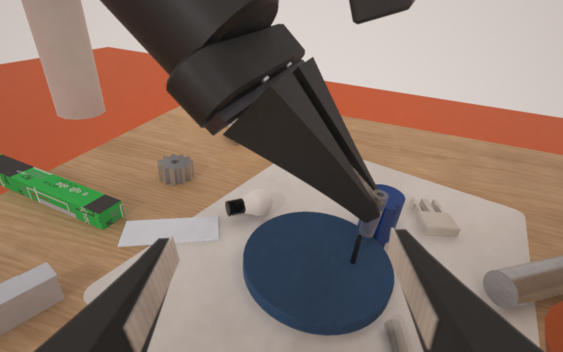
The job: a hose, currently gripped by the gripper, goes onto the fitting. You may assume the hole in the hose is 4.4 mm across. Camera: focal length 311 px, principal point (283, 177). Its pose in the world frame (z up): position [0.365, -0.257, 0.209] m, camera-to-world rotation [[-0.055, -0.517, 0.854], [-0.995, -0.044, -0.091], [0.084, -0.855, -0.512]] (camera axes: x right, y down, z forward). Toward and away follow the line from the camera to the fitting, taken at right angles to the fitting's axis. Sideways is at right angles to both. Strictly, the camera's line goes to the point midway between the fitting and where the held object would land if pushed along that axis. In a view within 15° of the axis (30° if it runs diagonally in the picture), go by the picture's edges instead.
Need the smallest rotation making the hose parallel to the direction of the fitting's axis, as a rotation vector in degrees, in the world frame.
[-2, 4, 0]
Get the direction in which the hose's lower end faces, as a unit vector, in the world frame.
[0.08, 0.03, -1.00]
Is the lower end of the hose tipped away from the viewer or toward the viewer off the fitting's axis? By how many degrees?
3° away
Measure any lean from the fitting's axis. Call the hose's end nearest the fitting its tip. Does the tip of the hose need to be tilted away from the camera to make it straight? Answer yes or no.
no
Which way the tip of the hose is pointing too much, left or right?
It points too much to the left.
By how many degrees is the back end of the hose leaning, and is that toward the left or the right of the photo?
3°, toward the right.
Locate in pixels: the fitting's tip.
(359, 236)
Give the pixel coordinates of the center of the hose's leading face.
(365, 232)
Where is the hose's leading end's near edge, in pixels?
(364, 237)
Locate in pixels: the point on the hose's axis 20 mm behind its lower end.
(374, 210)
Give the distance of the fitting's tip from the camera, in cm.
22.4 cm
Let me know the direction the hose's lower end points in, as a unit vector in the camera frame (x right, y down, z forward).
[-0.12, 0.81, 0.57]
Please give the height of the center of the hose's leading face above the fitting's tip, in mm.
5
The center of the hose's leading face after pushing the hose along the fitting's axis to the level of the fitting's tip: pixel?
(364, 237)
